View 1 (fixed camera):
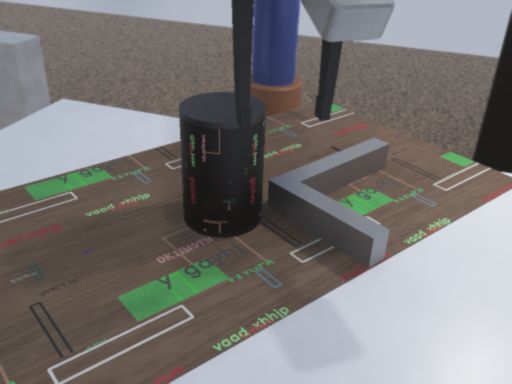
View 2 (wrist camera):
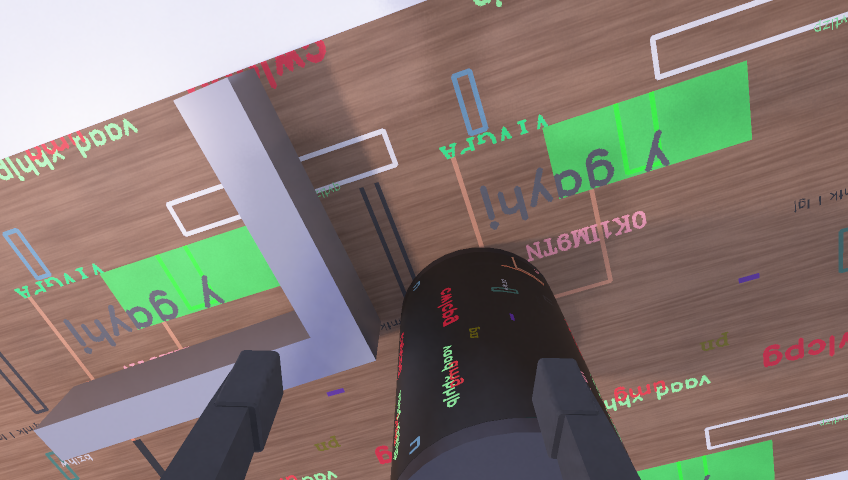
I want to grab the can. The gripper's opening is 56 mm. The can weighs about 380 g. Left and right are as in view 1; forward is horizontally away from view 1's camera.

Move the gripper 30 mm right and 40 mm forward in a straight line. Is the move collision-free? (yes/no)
yes
